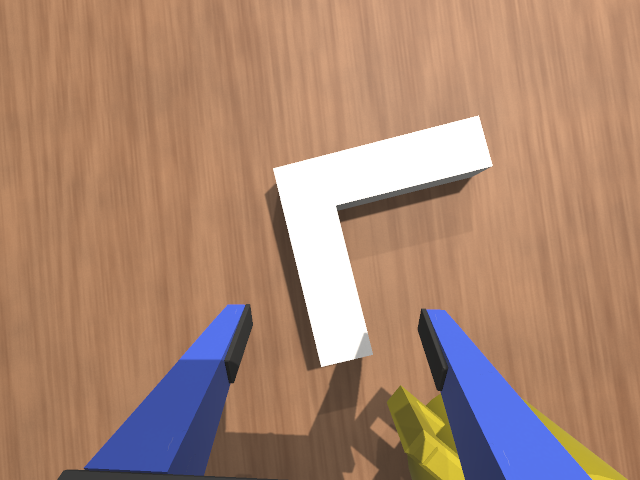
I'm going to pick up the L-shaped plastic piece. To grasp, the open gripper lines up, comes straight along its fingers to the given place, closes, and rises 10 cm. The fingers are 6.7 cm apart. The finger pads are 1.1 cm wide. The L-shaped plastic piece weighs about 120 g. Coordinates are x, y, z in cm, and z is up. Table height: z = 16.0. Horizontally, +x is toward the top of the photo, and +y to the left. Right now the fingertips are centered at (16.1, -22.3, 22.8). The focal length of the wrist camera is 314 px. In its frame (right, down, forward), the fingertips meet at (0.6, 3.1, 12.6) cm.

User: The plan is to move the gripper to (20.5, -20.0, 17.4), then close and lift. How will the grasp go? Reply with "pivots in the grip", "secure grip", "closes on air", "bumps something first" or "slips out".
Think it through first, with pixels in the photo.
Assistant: Open fingertips: (237, 218) and (352, 220)
Their height above the table: 1.4 cm
Way in: clear.
The fingers overlap it by 1.5 cm from their tips.
Width at the pads: 3.2 cm
Once gripped, the pads press on it about 10° from head-on.
Weight: about 120 g
Center of mass: (357, 218)
The pads can hold that.
Answer: secure grip
